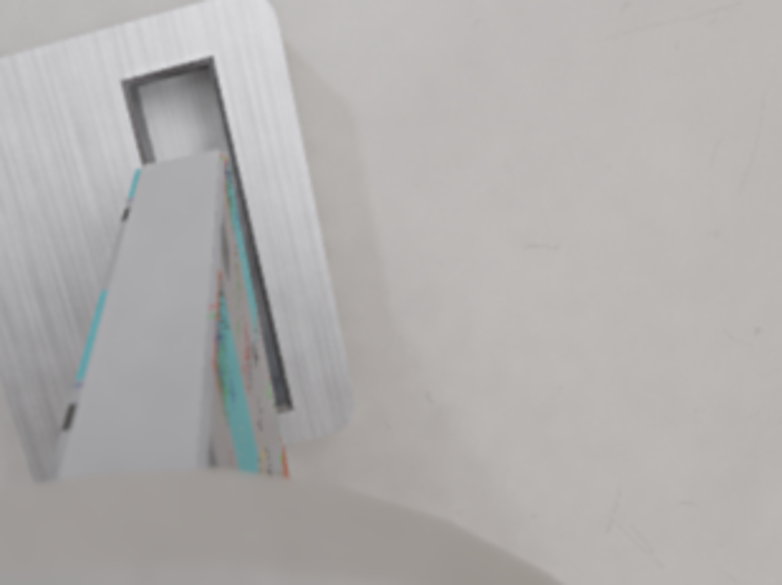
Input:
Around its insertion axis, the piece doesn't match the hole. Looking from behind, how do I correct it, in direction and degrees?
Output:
Counter-clockwise by 2°
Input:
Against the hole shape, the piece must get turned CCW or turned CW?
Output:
CCW
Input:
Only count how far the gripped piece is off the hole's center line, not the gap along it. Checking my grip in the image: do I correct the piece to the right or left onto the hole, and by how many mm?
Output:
Left, 2.0 mm
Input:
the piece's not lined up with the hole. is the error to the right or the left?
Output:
to the right
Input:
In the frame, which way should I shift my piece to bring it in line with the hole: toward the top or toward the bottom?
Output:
top
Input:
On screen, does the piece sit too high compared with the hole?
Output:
No
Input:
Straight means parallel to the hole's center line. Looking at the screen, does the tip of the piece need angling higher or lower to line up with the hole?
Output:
Lower
